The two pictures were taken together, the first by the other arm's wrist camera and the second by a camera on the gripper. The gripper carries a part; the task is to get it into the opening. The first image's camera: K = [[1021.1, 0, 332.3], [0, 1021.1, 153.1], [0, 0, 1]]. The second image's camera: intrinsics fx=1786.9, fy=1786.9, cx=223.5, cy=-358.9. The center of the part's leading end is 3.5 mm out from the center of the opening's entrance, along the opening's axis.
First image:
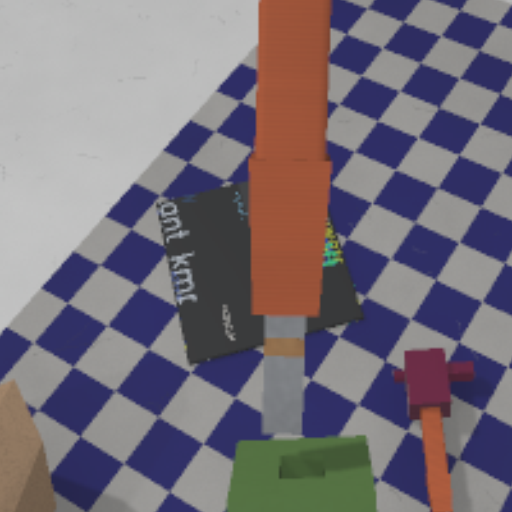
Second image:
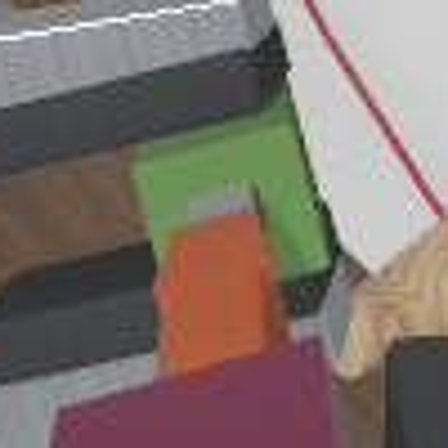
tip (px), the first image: (282, 424)
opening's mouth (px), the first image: (301, 465)
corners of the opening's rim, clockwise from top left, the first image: (280, 455), (323, 453), (324, 477), (278, 479)
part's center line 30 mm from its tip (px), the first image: (293, 57)
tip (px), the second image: (224, 209)
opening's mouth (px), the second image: (230, 216)
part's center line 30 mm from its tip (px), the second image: (223, 368)
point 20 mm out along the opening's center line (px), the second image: (225, 291)
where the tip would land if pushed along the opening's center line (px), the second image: (225, 197)
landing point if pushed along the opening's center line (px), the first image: (283, 466)

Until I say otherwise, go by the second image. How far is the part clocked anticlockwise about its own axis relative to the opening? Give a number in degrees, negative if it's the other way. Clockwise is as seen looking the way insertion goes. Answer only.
1

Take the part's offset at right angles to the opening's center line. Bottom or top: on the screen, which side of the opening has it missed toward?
top

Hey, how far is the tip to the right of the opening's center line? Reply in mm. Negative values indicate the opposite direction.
-0.4

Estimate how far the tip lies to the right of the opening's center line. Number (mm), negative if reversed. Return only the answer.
-0.4

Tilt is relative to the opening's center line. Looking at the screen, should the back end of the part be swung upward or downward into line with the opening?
upward

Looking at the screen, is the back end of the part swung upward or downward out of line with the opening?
downward

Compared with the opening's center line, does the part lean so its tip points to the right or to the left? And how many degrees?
left, 1°
